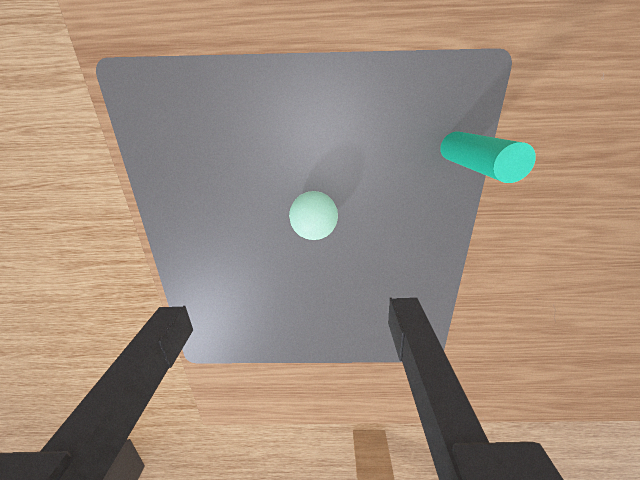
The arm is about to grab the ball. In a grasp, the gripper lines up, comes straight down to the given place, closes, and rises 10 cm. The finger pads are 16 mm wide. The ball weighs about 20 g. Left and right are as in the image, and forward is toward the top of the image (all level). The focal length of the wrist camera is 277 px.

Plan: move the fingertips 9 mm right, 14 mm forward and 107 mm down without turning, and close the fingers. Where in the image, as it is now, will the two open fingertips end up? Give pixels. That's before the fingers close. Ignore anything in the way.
(254, 215) and (373, 209)

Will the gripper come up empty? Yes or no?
No

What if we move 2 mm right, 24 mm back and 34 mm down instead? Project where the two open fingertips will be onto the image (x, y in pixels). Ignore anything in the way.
(223, 310) and (376, 305)

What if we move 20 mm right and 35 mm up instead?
(202, 381) and (464, 373)
